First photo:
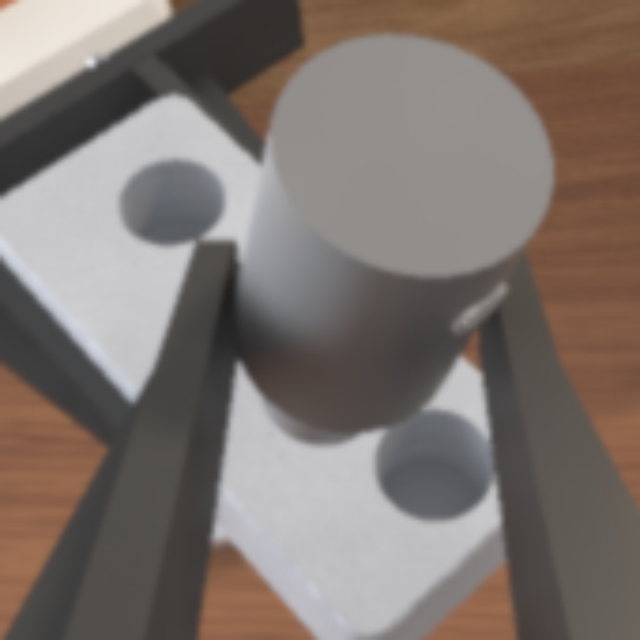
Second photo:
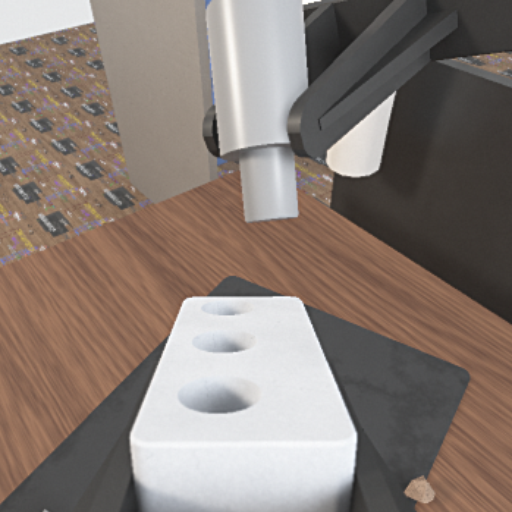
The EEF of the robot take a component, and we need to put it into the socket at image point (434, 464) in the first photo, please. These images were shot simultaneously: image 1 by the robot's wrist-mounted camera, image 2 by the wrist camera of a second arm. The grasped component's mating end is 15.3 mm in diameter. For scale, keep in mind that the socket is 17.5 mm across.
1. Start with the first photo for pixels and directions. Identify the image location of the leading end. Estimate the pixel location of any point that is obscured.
[320, 390]
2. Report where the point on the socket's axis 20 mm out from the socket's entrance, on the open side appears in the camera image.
[442, 402]
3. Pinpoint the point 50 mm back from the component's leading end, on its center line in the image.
[405, 173]
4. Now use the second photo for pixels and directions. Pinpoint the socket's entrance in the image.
[227, 307]
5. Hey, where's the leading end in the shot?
[271, 219]
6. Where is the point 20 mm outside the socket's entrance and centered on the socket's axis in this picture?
[226, 245]
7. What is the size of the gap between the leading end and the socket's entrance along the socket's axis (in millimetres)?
28.5 mm
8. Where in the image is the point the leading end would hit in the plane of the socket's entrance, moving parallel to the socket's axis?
[270, 315]
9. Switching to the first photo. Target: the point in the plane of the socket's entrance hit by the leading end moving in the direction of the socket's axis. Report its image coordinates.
[324, 480]
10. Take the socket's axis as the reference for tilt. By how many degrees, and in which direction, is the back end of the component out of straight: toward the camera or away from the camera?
3°, toward the camera
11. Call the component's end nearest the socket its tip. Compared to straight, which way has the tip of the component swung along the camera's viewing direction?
Away from the camera
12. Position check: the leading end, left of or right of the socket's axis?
left
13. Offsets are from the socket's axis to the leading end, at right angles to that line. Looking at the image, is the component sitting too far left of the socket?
Yes
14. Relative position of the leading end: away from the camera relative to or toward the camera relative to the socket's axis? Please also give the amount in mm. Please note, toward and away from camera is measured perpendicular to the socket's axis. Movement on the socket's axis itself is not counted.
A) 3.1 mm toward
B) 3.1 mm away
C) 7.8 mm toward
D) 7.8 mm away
A
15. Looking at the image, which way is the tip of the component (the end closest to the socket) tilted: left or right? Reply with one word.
left
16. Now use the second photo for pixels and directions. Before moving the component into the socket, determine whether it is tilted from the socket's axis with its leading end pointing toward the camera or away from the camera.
toward
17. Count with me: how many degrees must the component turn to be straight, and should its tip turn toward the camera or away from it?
9 degrees, away from the camera.
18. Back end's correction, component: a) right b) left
a
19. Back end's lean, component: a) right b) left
b
